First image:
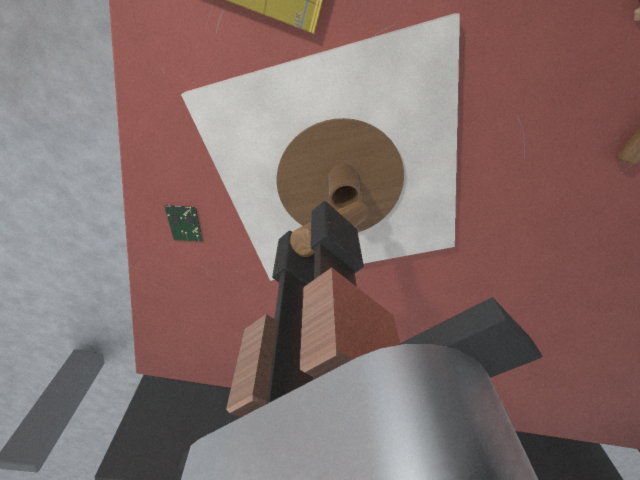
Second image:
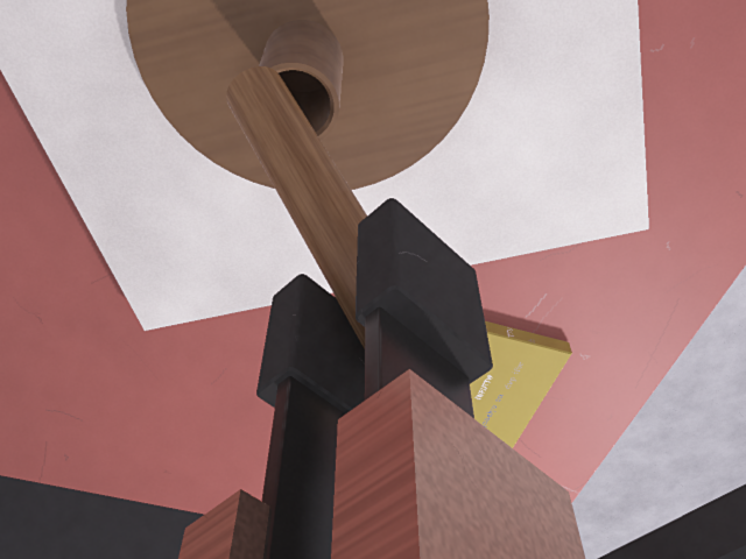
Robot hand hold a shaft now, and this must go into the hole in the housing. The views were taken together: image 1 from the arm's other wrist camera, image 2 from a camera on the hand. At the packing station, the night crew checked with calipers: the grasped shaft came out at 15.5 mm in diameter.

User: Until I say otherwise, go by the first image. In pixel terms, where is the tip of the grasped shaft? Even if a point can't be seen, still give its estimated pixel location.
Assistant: (359, 211)
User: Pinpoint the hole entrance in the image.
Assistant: (345, 198)
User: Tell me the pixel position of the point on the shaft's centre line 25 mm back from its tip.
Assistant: (347, 218)
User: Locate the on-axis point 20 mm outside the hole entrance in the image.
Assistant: (347, 212)
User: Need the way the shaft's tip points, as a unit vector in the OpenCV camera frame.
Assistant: [0.45, -0.24, 0.86]
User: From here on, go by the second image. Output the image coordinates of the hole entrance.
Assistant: (294, 106)
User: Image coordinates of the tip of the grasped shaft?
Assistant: (252, 87)
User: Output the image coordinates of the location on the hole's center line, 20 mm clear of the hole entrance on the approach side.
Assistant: (287, 138)
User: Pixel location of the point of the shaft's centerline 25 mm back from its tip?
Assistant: (289, 150)
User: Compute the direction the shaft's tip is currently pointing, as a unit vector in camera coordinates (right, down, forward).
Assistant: [-0.45, -0.75, 0.49]
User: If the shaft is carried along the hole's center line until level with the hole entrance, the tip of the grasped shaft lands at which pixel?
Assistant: (254, 78)
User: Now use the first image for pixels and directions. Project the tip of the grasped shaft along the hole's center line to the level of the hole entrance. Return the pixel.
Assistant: (358, 207)
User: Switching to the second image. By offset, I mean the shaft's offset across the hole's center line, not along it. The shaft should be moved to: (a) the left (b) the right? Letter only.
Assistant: b
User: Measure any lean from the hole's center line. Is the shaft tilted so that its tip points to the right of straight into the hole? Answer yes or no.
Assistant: no
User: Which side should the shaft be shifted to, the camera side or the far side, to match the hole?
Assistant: The far side, 5 mm.
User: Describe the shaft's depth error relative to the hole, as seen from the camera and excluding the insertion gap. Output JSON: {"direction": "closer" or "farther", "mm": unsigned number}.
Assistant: {"direction": "closer", "mm": 5}
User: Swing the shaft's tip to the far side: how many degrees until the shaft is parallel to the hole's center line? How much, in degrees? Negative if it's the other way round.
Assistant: 11
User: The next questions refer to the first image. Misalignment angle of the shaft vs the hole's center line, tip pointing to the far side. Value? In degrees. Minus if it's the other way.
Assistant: 26
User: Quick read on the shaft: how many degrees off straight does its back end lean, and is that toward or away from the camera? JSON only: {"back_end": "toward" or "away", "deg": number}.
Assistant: {"back_end": "toward", "deg": 26}
